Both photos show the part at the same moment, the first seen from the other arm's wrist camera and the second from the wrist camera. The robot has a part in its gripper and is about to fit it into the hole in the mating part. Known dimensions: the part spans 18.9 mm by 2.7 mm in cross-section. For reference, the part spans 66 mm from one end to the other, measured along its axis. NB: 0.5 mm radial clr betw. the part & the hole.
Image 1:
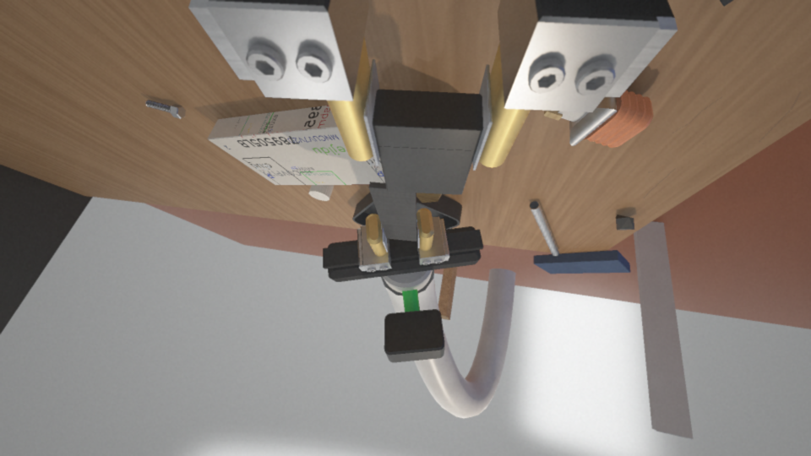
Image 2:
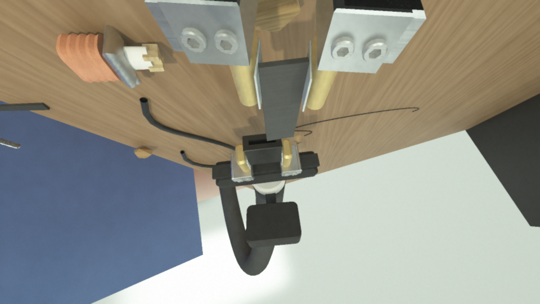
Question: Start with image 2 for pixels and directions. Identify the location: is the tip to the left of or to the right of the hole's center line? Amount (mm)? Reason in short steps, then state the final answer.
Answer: Tip at (280, 137), hole at (262, 141)
Gap along the axis ≈ 5.5 mm
Pushed straight in, it lands at (279, 140)
Its miss has a component of 17.8 px to the right
Scale that way ≈ 1.37 px/mm
Offset = 17.8 / 1.37 = 13.0 mm
So: 13.0 mm right

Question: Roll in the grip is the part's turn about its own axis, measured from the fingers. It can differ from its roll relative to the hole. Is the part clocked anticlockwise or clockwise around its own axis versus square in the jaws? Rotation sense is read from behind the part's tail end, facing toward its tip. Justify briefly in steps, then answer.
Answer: Across its tip, its midline runs from (266, 139) to (293, 135)
Square in the fingers, that would run from (266, 136) to (293, 137)
So it's rolled about 13° anticlockwise
So: anticlockwise

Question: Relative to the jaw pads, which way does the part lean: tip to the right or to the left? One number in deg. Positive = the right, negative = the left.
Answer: 0
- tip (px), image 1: (392, 186)
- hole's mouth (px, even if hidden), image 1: (425, 179)
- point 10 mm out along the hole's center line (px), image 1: (424, 191)
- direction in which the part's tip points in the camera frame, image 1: [0.02, -0.35, -0.94]
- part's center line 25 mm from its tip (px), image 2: (281, 119)
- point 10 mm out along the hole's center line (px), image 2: (261, 135)
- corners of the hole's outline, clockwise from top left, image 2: (248, 140), (275, 137), (275, 142), (248, 145)
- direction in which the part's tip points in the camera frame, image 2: [-0.03, 0.35, 0.94]
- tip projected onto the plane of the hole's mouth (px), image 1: (391, 179)

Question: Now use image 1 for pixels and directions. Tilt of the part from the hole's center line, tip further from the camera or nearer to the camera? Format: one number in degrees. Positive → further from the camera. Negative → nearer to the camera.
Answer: 0
